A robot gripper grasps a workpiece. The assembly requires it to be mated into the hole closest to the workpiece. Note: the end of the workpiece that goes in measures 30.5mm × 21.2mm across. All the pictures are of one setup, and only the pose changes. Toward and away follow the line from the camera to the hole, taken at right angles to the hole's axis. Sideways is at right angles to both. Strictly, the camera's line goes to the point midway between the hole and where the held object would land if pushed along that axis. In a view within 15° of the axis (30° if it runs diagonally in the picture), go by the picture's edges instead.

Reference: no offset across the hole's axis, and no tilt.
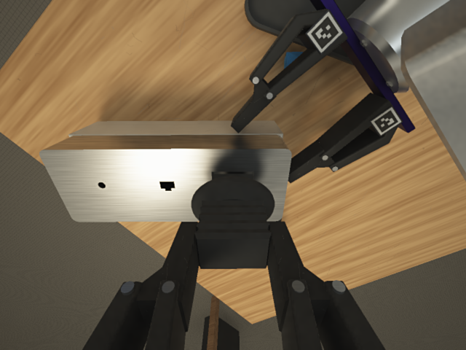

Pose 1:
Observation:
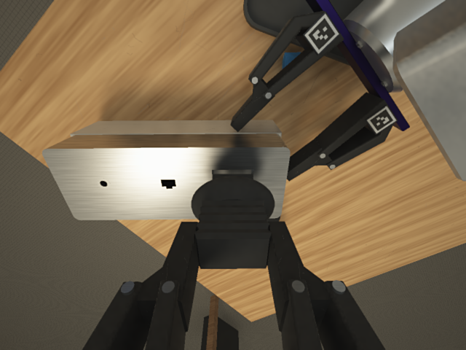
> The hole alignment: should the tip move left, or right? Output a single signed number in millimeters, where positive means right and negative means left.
0.0
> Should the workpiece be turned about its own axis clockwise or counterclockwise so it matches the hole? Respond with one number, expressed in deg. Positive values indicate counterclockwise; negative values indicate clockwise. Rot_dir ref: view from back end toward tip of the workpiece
0

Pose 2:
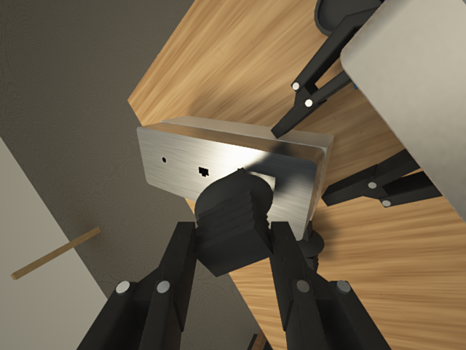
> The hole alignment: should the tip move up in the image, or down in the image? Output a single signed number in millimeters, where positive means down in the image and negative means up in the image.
12.0
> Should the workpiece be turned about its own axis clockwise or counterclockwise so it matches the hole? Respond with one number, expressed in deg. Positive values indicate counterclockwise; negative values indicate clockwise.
-30

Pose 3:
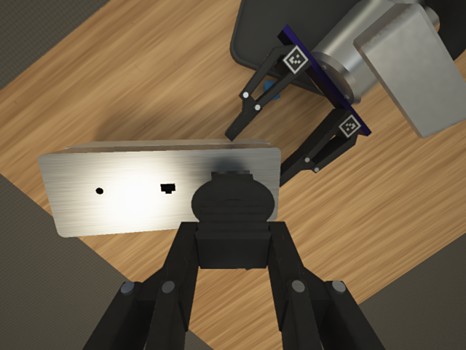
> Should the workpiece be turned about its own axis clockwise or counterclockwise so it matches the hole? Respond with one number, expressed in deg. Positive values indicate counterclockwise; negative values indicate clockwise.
-1

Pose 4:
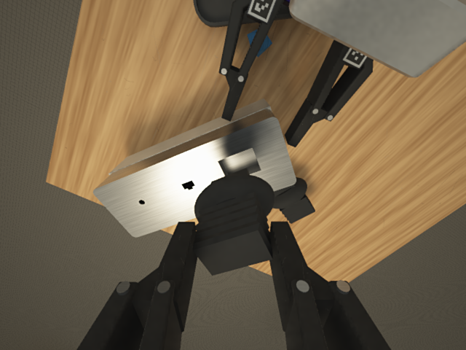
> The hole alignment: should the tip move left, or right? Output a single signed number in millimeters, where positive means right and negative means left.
5.5
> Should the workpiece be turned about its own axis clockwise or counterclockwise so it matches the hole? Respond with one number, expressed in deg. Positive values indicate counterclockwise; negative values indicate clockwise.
-1

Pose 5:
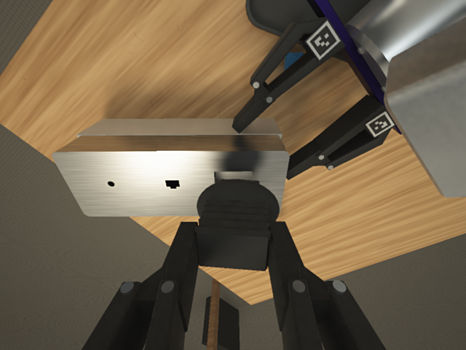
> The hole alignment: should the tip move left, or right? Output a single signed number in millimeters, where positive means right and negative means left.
-4.6
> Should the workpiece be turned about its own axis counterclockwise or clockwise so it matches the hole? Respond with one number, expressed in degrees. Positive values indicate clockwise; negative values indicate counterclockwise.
0

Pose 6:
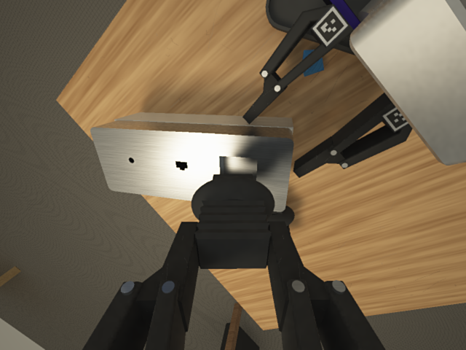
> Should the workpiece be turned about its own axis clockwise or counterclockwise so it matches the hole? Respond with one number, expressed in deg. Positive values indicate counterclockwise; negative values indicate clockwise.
0

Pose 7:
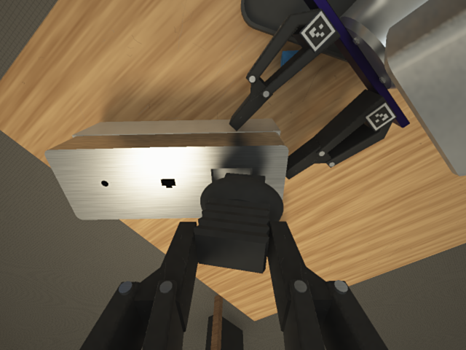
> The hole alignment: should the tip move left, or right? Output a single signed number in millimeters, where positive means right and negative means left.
-10.9
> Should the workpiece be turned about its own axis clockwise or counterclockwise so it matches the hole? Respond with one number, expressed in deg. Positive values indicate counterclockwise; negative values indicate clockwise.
1
